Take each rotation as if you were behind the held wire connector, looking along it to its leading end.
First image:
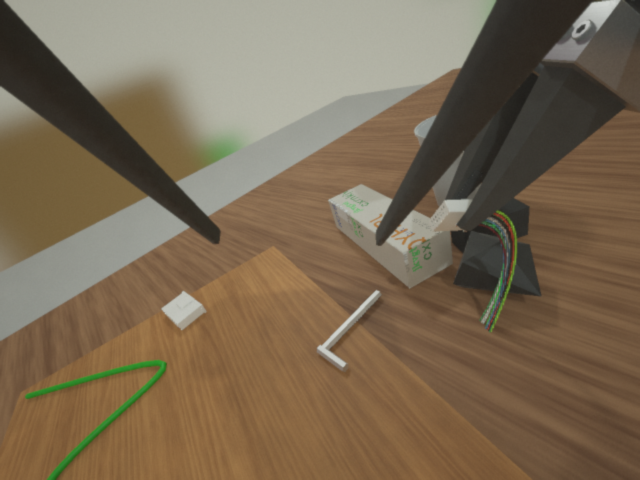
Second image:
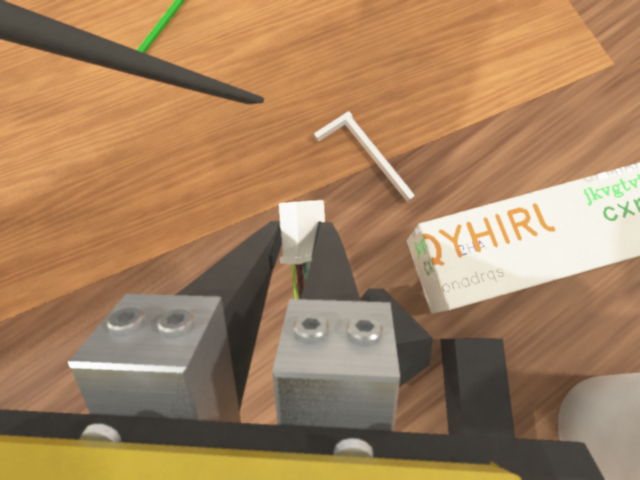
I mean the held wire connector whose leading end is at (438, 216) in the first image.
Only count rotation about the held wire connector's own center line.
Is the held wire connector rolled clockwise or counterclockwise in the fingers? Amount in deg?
Counterclockwise, 28°
